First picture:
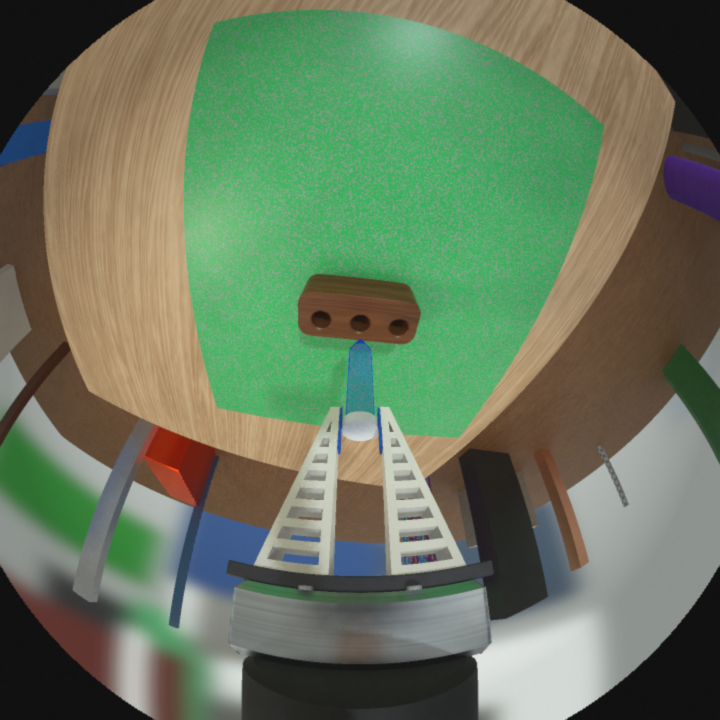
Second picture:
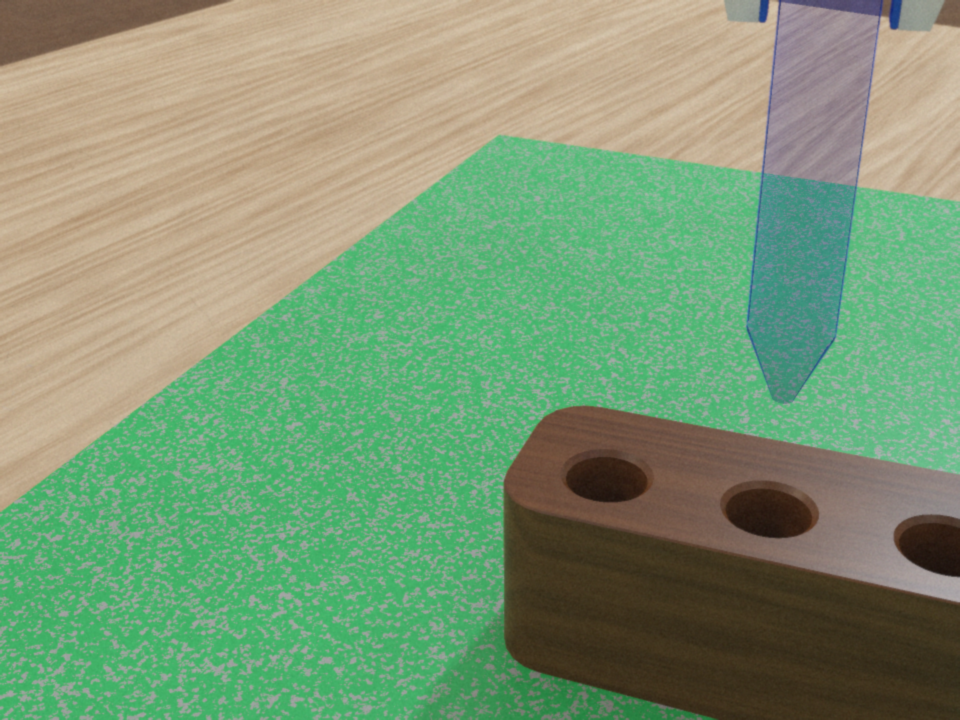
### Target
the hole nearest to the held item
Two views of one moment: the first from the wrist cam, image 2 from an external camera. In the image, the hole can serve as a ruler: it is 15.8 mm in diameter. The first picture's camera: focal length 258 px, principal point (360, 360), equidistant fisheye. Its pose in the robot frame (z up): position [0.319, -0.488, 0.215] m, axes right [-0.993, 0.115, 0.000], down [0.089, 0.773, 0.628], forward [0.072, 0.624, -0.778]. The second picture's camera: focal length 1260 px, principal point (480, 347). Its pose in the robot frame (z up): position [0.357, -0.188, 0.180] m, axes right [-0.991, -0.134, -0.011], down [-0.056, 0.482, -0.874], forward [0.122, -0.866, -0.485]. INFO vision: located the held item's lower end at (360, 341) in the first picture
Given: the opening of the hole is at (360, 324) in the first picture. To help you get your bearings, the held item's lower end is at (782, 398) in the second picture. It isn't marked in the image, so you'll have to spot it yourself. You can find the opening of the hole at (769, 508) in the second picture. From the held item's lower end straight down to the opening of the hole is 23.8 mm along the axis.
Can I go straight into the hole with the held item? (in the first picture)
Yes. It's lined up and straight, so push it straight in.
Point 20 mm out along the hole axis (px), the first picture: (360, 338)
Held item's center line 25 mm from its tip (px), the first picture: (360, 363)
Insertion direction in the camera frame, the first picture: [0.00, -0.63, 0.78]
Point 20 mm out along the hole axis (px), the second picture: (780, 417)
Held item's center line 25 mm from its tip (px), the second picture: (798, 270)
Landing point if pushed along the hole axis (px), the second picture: (769, 507)
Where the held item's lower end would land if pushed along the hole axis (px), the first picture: (360, 324)
